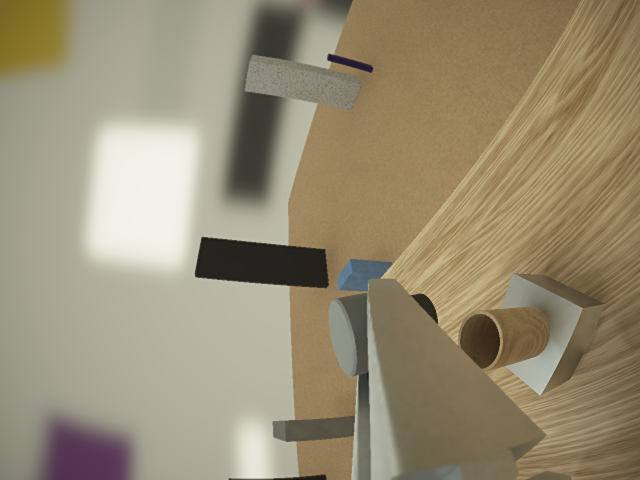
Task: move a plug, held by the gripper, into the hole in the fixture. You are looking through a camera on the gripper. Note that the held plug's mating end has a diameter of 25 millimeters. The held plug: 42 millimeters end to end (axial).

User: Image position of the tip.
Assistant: [423, 317]
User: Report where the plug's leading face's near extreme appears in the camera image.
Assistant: [437, 315]
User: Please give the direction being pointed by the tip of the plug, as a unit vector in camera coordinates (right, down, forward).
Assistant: [0.97, -0.12, 0.23]
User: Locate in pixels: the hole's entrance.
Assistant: [478, 341]
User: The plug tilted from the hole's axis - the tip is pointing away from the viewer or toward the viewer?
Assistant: Toward
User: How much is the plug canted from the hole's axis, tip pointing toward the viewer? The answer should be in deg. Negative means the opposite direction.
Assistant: +5.6
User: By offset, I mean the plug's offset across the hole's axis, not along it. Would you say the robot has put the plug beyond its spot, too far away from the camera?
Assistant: Yes
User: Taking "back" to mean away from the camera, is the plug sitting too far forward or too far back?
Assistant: too far back
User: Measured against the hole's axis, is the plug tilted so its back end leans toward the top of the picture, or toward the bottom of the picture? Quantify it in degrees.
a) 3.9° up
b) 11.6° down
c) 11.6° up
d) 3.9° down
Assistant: b
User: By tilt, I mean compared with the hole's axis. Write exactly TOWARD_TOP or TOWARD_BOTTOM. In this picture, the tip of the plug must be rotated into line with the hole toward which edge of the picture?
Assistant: TOWARD_BOTTOM
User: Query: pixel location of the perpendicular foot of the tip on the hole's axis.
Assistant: [449, 345]
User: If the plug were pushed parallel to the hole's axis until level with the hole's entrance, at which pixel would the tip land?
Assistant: [452, 316]
